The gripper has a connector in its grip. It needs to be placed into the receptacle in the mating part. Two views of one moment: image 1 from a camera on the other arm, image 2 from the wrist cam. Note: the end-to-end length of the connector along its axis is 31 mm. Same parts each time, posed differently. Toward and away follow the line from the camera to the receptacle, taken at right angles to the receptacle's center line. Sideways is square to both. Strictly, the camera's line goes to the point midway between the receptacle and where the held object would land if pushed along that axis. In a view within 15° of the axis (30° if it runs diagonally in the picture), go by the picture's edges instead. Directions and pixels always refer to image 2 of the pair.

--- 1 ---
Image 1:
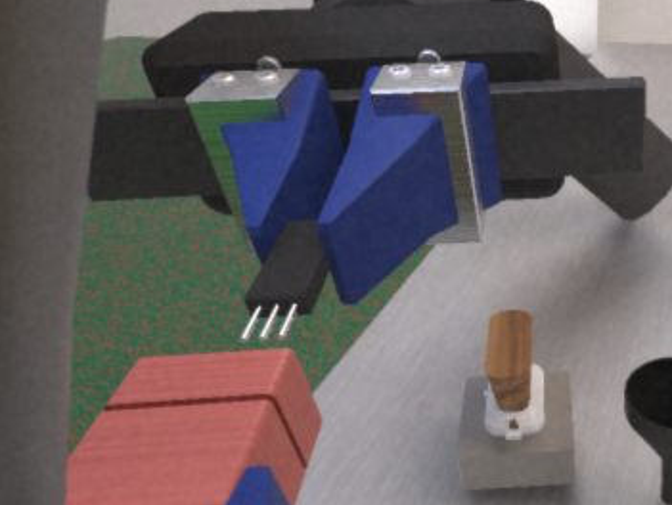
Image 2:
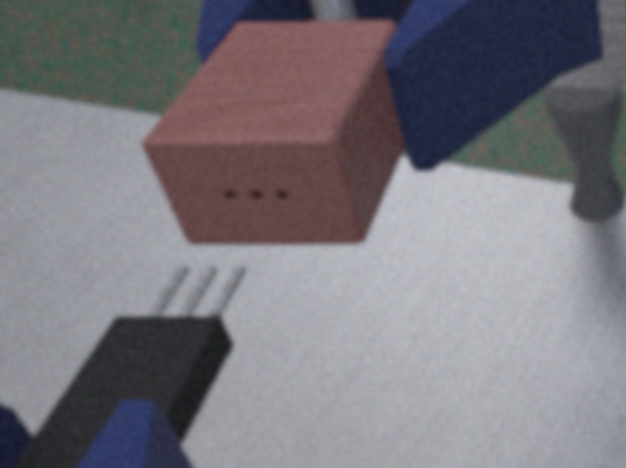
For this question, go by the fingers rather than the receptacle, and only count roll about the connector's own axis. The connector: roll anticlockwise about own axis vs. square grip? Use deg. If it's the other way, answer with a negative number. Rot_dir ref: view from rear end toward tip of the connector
0
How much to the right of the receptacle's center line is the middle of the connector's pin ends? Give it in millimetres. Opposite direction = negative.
0.0
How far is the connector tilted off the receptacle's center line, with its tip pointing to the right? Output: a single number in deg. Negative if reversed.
0
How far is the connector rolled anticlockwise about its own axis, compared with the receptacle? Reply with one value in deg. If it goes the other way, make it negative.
0
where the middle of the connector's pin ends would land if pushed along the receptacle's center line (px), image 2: (256, 196)

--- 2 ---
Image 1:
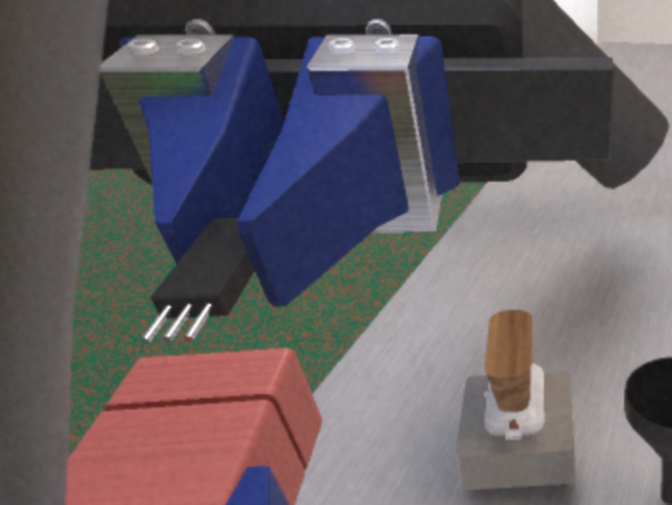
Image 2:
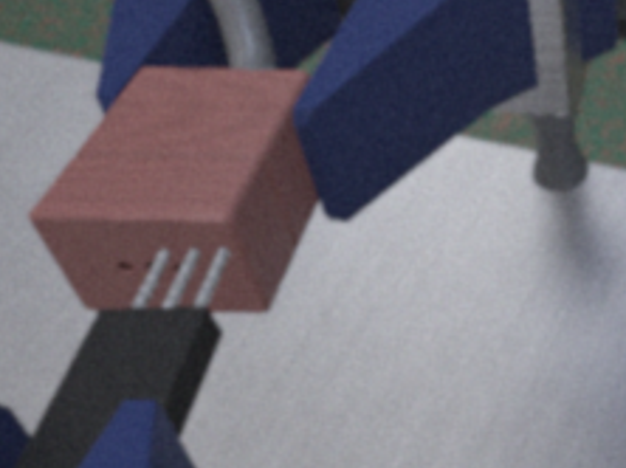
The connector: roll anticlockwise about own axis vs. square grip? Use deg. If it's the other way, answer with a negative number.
0
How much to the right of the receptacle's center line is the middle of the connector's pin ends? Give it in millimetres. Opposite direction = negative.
2.4
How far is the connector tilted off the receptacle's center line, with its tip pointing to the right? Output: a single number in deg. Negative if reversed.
-3
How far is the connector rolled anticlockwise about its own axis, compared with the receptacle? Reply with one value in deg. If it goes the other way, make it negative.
2
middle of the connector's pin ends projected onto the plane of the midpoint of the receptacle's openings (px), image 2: (211, 223)

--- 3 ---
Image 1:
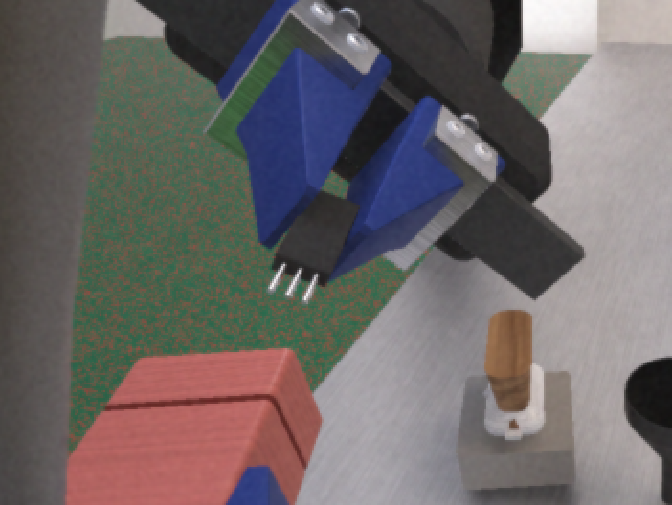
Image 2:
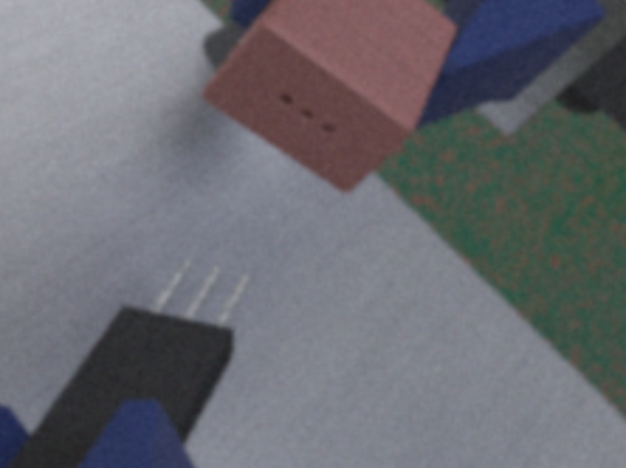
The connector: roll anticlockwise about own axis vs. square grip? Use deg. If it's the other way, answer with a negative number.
-18
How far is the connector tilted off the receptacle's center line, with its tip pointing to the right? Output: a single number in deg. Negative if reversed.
1
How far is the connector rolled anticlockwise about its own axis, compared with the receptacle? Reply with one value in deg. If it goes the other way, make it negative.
29
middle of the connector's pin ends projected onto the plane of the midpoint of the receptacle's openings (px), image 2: (302, 126)
